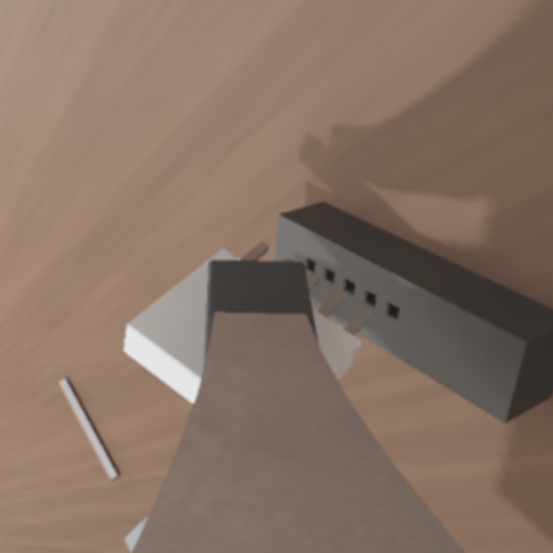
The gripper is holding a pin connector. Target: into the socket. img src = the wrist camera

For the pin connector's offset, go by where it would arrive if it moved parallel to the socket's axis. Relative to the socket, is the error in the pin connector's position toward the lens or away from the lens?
Toward the lens
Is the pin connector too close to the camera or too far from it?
Too close
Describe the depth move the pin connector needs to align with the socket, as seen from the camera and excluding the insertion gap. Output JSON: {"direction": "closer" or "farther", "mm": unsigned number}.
{"direction": "farther", "mm": 5.0}
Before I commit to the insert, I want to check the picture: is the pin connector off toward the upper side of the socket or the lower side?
It's off toward the upper side in the picture.
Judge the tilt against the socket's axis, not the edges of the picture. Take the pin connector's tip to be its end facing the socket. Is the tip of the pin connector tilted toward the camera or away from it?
away
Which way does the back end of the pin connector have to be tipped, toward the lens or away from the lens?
Away from the lens
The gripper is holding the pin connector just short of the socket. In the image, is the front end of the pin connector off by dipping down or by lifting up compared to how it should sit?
up
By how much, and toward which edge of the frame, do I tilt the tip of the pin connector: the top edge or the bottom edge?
17° toward the bottom edge
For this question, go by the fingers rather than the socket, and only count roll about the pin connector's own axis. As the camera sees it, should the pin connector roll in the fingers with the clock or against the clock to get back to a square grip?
against the clock
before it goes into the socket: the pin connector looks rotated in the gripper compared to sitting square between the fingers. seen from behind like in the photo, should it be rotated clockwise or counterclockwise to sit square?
counterclockwise
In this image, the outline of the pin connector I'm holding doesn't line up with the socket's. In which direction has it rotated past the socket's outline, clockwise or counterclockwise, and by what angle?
Clockwise, 19°.
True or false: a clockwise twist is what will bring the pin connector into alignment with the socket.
False
